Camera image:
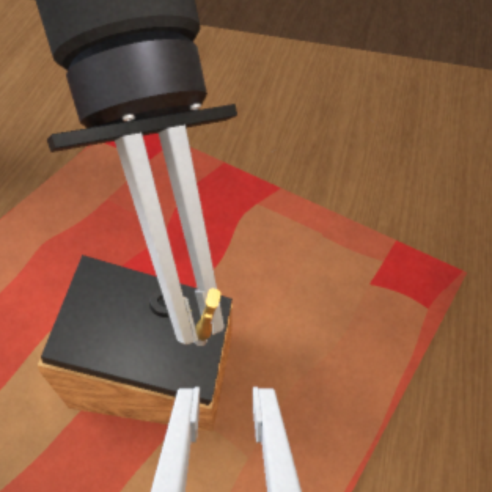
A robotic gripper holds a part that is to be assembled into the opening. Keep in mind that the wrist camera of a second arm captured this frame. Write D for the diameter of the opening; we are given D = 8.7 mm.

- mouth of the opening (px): (164, 300)
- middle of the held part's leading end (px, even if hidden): (200, 341)
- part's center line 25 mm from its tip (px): (205, 321)
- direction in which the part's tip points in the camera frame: [-0.18, 0.39, 0.90]
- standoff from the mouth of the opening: 2.1 mm
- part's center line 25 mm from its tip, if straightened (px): (208, 320)
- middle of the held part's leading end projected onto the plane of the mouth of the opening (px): (199, 342)
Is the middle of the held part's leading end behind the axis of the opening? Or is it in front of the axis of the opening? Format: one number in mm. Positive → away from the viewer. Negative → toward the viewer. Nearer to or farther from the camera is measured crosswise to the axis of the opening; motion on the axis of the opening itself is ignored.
-20.1
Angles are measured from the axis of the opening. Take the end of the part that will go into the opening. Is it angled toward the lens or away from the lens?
Away from the lens
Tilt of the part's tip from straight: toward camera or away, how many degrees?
Away, 3°
